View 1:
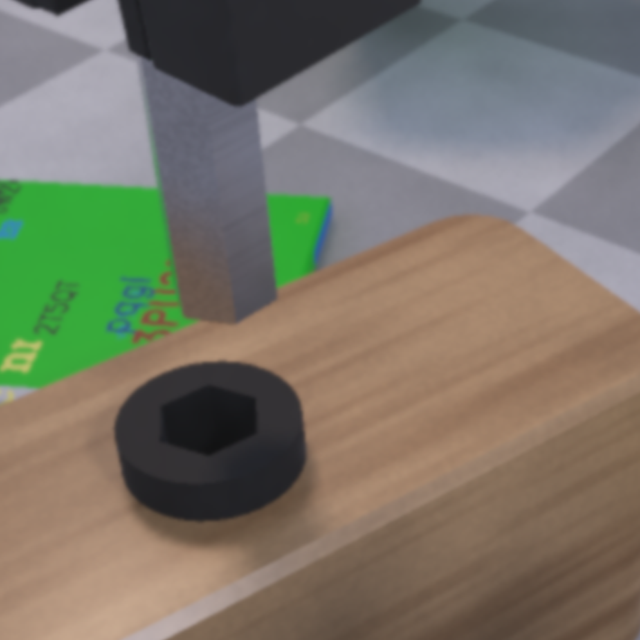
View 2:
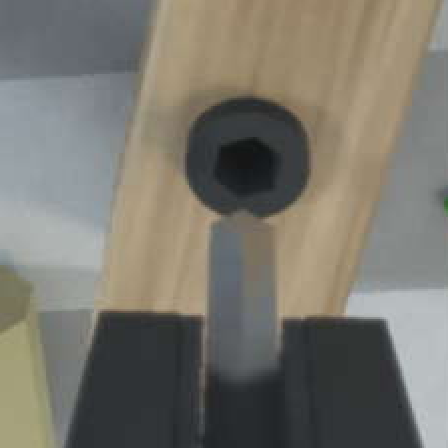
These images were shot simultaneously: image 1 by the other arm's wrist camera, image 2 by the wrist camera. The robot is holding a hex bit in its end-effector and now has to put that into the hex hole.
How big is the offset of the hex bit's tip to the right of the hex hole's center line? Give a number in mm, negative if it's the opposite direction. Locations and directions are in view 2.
-0.8
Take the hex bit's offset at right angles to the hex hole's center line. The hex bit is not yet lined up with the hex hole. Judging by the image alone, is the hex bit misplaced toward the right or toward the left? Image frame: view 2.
Toward the left
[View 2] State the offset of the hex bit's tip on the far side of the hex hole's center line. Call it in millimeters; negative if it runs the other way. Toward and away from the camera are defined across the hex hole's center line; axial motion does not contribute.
+3.3
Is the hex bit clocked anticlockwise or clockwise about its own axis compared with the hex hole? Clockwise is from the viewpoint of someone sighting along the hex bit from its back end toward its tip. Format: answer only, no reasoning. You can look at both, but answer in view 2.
anticlockwise
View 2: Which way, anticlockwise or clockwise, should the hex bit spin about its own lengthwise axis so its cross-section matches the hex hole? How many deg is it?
clockwise, 11°
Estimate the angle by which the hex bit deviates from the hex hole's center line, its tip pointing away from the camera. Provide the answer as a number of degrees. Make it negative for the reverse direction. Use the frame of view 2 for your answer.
0
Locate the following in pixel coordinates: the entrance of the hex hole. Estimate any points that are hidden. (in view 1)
[208, 419]
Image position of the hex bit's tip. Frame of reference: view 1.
[226, 297]
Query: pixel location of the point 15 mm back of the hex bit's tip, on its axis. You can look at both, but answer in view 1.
[205, 148]
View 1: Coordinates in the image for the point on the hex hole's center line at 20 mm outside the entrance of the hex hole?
[180, 238]
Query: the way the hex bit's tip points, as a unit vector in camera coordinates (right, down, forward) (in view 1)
[0.02, 0.74, 0.67]
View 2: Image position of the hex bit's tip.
[241, 237]
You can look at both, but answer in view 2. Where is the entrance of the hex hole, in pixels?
[247, 167]
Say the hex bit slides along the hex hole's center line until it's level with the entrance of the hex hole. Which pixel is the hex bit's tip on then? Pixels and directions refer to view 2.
[241, 188]
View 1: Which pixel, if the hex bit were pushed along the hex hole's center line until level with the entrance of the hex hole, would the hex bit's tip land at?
[240, 404]
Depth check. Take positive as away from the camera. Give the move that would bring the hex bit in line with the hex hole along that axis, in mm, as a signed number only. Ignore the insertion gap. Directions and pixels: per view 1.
-1.4
